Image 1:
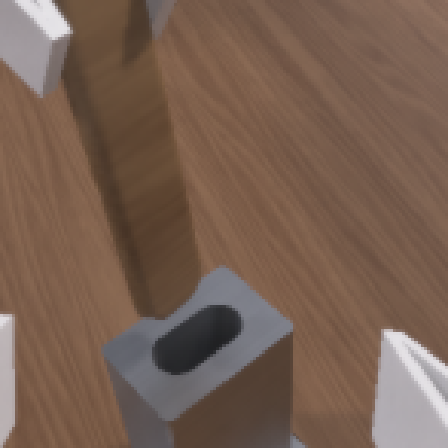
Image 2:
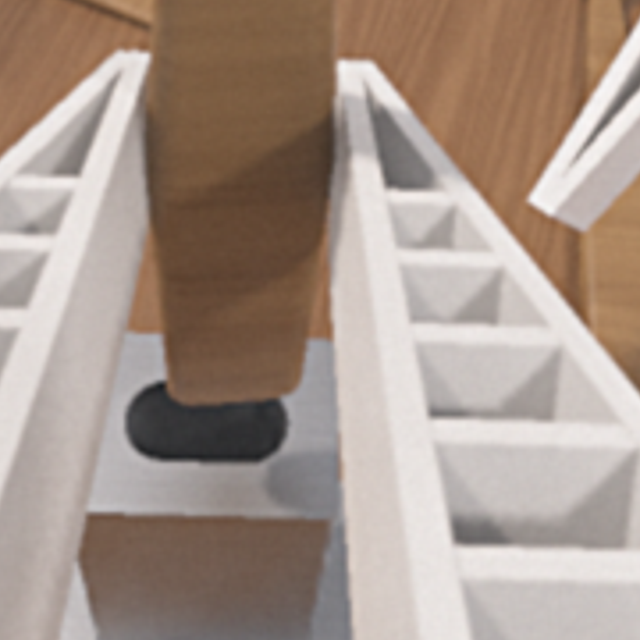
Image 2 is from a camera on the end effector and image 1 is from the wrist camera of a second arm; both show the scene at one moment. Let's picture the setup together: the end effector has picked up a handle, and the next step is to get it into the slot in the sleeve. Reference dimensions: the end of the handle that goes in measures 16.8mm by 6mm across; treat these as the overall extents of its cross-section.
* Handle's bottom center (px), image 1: x=173, y=303
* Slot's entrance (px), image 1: x=197, y=338
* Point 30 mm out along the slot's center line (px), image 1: x=184, y=244
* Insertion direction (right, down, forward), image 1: [0.04, 0.63, 0.77]
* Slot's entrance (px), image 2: x=206, y=421
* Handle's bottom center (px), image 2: x=234, y=387
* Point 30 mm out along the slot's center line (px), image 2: x=205, y=316
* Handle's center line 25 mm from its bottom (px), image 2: x=236, y=313
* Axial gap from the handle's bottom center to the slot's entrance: 14.0 mm
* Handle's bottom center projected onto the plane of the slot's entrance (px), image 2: x=233, y=432
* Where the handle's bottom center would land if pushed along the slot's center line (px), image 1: x=180, y=343
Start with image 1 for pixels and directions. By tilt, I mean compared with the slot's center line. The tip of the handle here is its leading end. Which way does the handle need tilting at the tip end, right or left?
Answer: Left
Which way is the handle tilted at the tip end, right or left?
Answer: Right
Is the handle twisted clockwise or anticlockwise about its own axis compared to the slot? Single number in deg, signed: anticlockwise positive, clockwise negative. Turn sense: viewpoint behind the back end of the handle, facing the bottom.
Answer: +6.6
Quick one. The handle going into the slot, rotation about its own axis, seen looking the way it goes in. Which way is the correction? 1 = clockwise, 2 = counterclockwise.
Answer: 1
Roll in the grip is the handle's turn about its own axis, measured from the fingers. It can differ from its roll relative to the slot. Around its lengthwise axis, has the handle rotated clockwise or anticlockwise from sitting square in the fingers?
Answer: Anticlockwise
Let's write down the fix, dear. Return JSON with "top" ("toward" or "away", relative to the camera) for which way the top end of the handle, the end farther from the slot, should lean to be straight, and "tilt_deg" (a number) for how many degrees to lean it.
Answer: {"top": "toward", "tilt_deg": 5.2}
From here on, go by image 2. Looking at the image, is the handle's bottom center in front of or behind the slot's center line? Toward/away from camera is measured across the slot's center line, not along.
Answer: In front
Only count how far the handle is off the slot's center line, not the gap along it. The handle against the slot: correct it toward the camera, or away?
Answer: away
